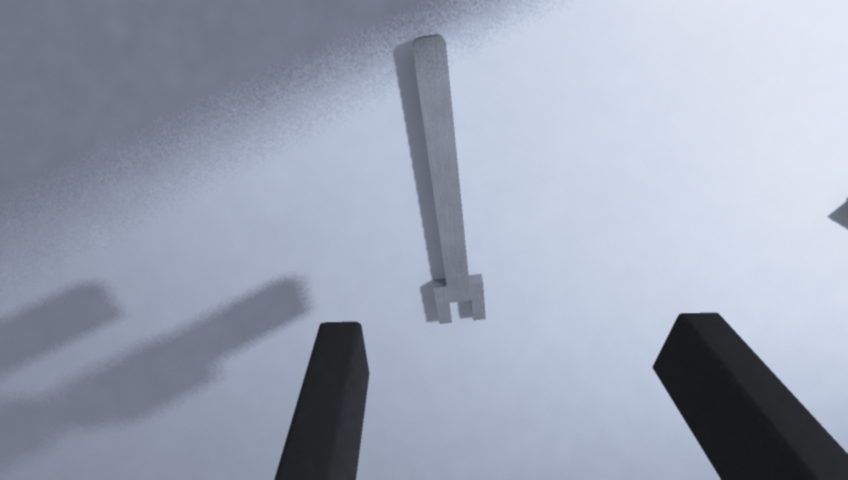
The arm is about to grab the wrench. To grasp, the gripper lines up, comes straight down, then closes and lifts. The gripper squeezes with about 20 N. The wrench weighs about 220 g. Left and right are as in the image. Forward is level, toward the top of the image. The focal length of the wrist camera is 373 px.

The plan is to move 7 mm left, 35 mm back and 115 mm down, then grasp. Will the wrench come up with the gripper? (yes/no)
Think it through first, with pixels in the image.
Open fingertips: (382, 230) and (522, 226)
Their height above the table: 12 mm
Way in: clear.
Between the pads: nothing. They close 3 mm short of it.
Answer: no

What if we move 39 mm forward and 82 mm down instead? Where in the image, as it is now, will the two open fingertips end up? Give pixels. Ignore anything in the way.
(381, 119) and (585, 113)

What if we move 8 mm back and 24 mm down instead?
(376, 307) and (615, 301)

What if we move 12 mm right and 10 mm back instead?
(411, 369) and (691, 362)

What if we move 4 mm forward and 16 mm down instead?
(371, 296) and (638, 289)
